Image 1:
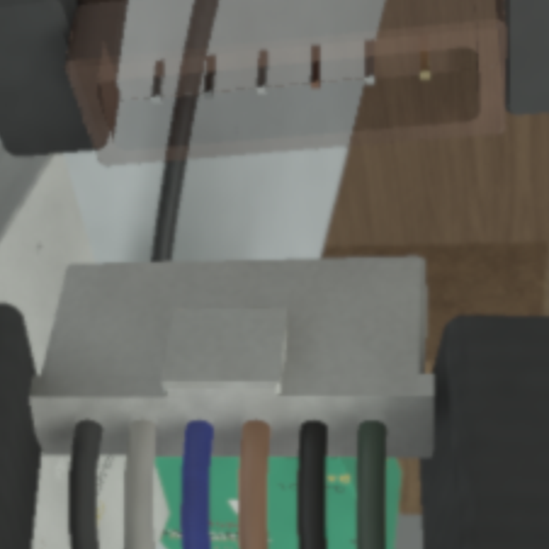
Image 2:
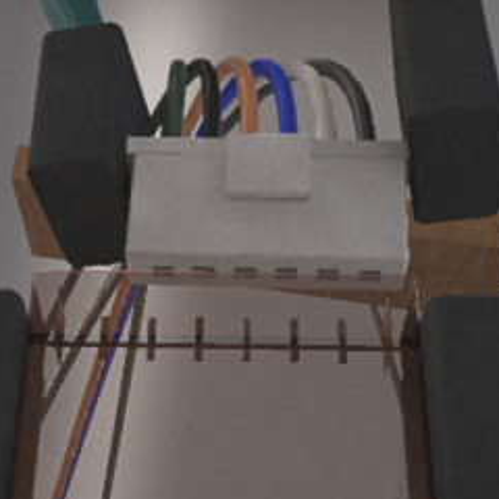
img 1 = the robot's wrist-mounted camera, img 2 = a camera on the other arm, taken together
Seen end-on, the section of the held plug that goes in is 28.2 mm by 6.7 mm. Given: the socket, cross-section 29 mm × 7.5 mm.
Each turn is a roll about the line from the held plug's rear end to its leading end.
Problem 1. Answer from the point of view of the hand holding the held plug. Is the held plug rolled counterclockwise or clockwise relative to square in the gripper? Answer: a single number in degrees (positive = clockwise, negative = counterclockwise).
-8

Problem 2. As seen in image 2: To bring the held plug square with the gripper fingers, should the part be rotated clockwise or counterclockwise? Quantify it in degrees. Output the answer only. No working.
counterclockwise, 8°

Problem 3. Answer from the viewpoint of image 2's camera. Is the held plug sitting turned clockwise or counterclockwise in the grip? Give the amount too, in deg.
clockwise, 8°
